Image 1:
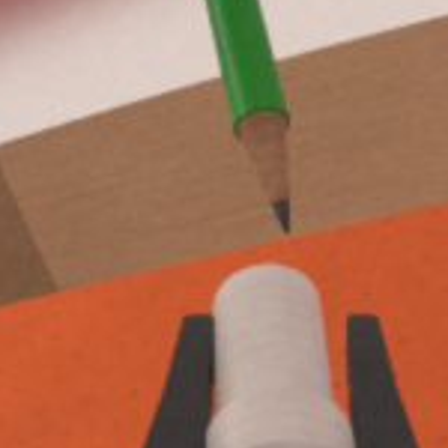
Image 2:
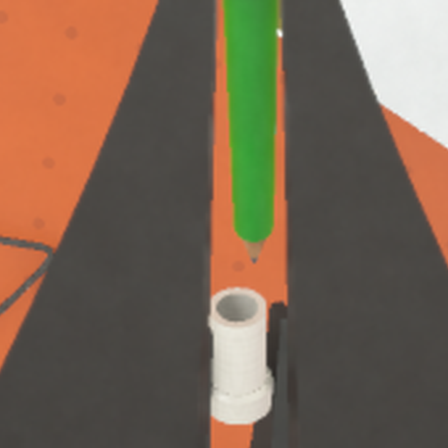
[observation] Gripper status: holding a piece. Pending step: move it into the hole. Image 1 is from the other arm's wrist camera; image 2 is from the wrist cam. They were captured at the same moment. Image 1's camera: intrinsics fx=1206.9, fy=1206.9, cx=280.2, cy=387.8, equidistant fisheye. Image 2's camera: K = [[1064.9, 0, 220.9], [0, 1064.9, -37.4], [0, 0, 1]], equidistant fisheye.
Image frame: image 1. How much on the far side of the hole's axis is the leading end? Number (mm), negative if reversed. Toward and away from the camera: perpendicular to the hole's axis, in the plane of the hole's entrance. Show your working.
Image 1: leading end at (287, 232), hole at (266, 307)
Image 2: leading end at (254, 262), hole at (237, 307)
Let g be the gap along the axis, d the offset away from image 1's camera, and s the offset to the right in image 1
s ≈ 3.6 mm
In image 1 it looks 9.6 mm out along the axis: 0.62 g - 0.79 d + 0.02 s = 9.6
In image 2 it looks 9.7 mm out along the axis: 0.72 g + 0.68 d + 0.16 s = 9.7
Solving: g = 13.8 mm, d = -1.2 mm
=> -1.2
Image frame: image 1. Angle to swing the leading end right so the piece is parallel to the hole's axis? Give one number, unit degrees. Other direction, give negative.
-6
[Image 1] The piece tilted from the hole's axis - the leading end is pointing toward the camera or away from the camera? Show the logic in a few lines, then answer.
Leading end at (287, 232)
30 mm back along its center line: (246, 62)
If it were straight, that would be at (273, 120)
The difference has a component of 68.4 px toward the camera
At about 5.92 px/mm, that's 68.4 / 5.92 = 11.6 mm
Its tail end leans asin(11.6 / 30) = 23° that way, so its leading end points away from the camera
=> Away
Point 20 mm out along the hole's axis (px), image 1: (258, 217)
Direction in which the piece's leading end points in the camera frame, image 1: [0.19, 0.88, -0.43]
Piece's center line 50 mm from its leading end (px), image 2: (252, 141)
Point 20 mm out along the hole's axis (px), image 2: (236, 239)
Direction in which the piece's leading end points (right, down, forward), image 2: [0.03, 0.66, 0.75]
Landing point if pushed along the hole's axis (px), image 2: (254, 308)
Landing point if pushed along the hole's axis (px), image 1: (294, 296)
